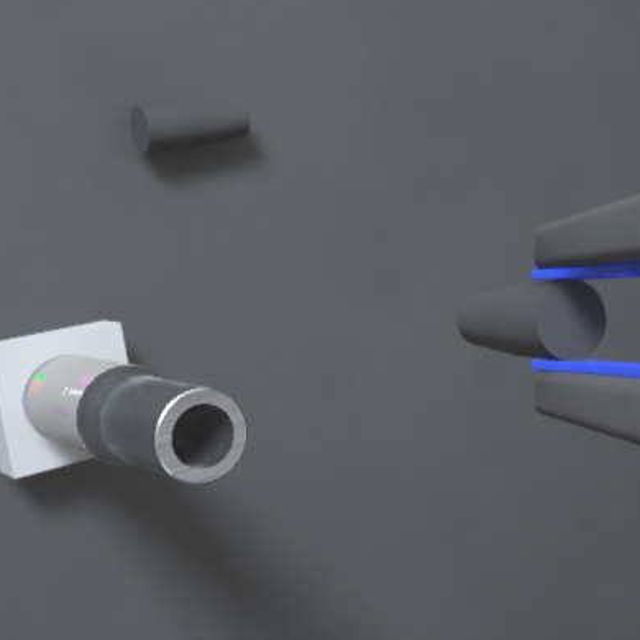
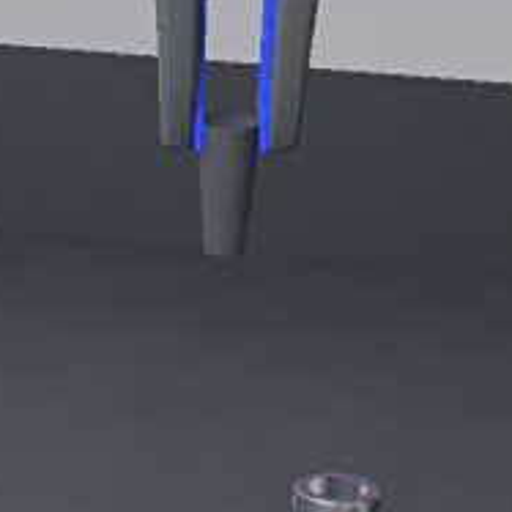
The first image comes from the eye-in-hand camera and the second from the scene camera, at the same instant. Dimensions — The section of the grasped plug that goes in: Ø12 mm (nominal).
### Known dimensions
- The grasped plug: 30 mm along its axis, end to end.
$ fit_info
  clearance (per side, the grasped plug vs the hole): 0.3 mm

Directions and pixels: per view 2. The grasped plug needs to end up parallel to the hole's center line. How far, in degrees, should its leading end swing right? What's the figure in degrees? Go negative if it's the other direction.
0
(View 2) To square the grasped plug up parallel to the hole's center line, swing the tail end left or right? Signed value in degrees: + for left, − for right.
0
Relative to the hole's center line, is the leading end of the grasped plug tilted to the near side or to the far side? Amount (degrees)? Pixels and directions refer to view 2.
far side, 9°
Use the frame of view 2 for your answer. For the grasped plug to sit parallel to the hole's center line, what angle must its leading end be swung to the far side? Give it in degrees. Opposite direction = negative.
-9
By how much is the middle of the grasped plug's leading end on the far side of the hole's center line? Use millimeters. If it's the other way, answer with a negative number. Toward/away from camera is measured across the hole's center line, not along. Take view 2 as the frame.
28.5
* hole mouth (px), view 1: (203, 436)
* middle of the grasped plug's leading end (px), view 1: (479, 319)
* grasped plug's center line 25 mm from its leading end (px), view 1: (555, 319)
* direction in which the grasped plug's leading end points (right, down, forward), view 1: [-0.48, 0.00, 0.87]
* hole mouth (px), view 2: (337, 487)
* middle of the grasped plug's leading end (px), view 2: (224, 248)
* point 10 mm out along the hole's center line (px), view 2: (341, 443)
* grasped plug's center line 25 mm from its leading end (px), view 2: (229, 141)
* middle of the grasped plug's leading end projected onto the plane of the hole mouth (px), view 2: (213, 433)
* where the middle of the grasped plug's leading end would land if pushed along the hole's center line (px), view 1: (353, 313)
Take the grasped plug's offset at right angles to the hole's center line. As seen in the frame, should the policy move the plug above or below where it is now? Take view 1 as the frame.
Below
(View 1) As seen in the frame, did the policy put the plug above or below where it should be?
Above
